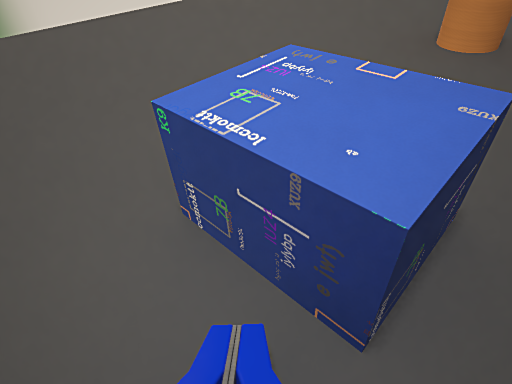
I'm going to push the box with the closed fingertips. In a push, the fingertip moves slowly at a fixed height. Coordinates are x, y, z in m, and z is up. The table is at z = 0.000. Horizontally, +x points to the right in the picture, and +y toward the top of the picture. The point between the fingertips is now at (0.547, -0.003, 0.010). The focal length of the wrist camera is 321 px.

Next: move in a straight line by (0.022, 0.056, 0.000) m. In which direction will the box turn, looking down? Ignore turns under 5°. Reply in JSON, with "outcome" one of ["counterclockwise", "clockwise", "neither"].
{"outcome": "neither"}

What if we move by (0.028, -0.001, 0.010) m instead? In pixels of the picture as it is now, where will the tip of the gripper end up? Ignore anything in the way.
(339, 347)
